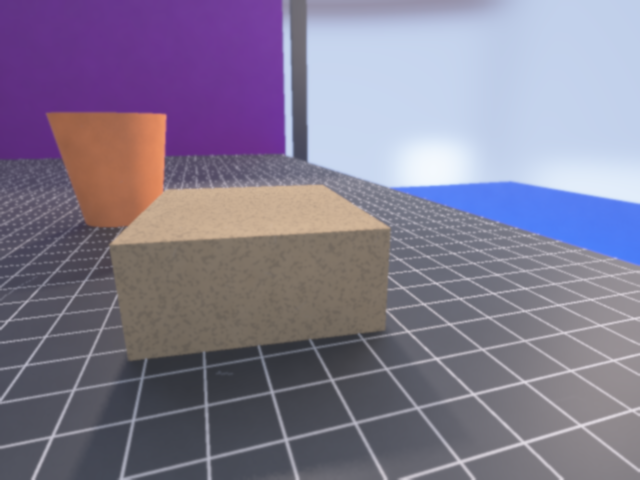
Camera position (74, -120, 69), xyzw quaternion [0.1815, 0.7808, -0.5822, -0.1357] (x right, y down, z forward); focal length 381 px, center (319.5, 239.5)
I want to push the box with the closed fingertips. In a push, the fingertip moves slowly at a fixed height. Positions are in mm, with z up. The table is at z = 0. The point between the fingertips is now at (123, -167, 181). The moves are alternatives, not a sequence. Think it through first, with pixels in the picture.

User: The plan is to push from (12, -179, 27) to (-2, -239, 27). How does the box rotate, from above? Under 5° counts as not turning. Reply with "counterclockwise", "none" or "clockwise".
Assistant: Center of mass: (254, 246)
Path: (442, 316) to (360, 242)
Looking along the push, its line passes 39 mm right of the center of mass.
Pushing on the right turns it counterclockwise.
Answer: counterclockwise

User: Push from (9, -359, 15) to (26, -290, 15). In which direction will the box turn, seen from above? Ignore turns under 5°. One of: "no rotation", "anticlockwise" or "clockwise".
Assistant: Center of mass: (254, 246)
Path: (247, 212) to (253, 244)
The line of the push goes through the center of mass.
That leaves almost no lever to turn it.
Answer: no rotation

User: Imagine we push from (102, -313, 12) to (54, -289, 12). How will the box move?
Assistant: Center of mass: (254, 246)
Path: (73, 261) to (191, 261)
The line of the push goes through the center of mass.
That leaves almost no lever to turn it.
Answer: It slides along with almost no turn.
